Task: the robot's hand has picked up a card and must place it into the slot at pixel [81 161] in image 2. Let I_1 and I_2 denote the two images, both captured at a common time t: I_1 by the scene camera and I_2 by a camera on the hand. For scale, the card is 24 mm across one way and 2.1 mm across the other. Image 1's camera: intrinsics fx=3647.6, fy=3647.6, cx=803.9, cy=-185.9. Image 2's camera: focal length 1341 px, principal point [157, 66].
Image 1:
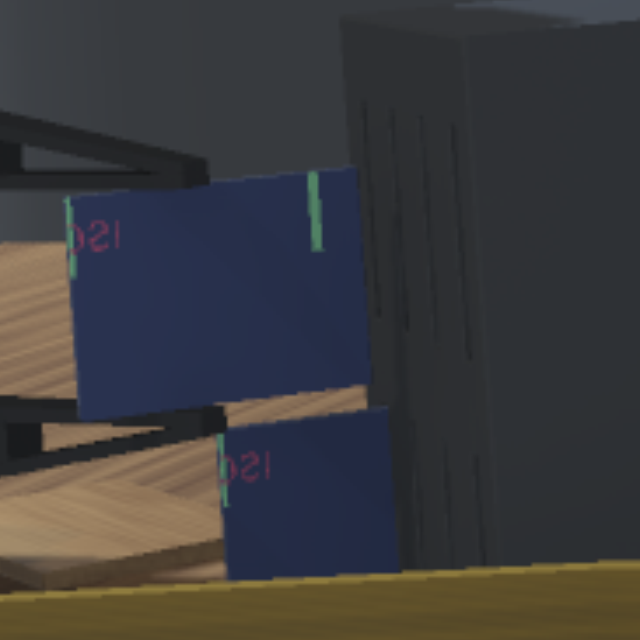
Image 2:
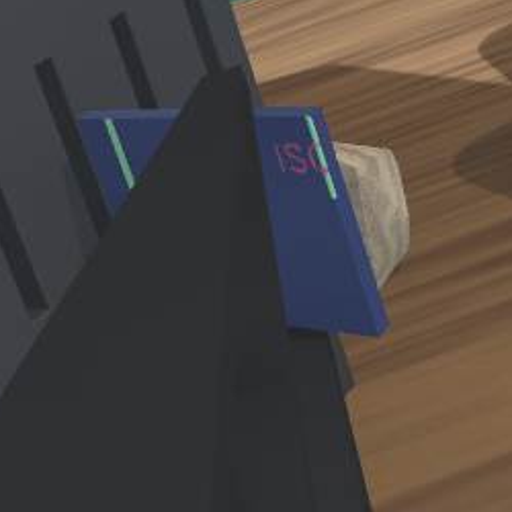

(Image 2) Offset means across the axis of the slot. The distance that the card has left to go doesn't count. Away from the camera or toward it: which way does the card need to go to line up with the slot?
toward
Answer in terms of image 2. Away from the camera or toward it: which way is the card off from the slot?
away
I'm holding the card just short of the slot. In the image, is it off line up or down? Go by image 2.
down
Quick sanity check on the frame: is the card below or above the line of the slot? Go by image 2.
Below
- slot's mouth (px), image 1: [398, 220]
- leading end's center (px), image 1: [363, 274]
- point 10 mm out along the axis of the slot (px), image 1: [309, 230]
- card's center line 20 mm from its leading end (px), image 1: [183, 296]
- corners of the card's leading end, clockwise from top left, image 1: [353, 165], [357, 167], [373, 384], [368, 382]
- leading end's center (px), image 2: [117, 211]
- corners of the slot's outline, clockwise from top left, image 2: [35, 67], [52, 56], [124, 249], [108, 262]
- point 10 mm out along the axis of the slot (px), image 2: [144, 162]
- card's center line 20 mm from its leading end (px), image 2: [254, 218]
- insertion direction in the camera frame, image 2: [-0.72, 0.04, 0.70]
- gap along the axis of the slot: 4.1 mm
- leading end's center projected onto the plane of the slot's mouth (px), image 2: [92, 209]
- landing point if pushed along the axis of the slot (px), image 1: [399, 270]
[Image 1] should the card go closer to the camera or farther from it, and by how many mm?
closer to the camera, 1.7 mm
